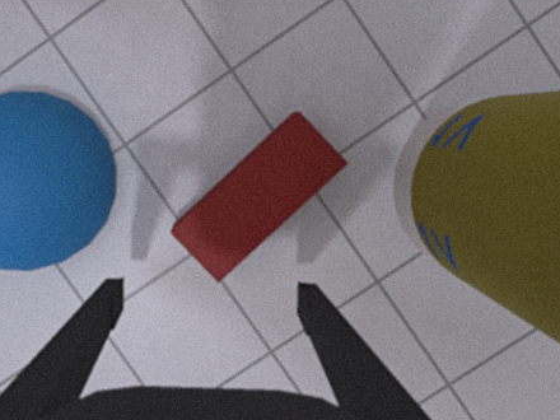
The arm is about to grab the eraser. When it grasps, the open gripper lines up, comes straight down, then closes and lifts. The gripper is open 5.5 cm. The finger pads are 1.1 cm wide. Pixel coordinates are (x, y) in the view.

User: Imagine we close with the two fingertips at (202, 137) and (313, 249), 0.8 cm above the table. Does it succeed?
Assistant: Yes.
